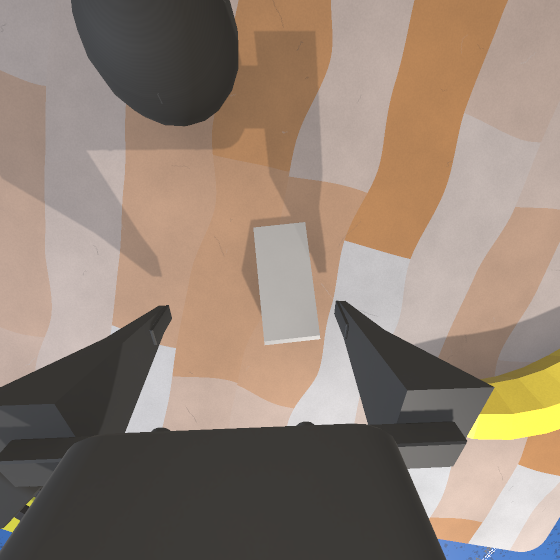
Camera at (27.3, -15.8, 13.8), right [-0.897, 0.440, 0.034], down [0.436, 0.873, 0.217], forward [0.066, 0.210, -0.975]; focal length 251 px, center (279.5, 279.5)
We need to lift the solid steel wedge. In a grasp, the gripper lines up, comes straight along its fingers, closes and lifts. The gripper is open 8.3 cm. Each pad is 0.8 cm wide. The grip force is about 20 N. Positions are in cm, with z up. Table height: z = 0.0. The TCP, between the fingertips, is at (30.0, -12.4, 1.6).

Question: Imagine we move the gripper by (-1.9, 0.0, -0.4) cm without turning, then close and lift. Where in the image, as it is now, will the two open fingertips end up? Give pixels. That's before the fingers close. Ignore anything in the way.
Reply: (205, 293) and (365, 289)

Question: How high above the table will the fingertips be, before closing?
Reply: 1.2 cm

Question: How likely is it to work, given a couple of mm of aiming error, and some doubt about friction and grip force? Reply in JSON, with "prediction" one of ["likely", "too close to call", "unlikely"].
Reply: {"prediction": "likely"}

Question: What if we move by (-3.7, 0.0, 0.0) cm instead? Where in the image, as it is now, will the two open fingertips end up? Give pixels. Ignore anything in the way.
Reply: (236, 279) and (401, 275)

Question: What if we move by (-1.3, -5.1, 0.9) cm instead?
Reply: (124, 204) and (319, 201)

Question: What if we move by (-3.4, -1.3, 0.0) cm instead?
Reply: (216, 258) and (386, 254)

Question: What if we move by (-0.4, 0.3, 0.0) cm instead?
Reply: (181, 313) and (344, 308)

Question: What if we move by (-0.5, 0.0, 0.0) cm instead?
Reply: (179, 307) and (344, 302)
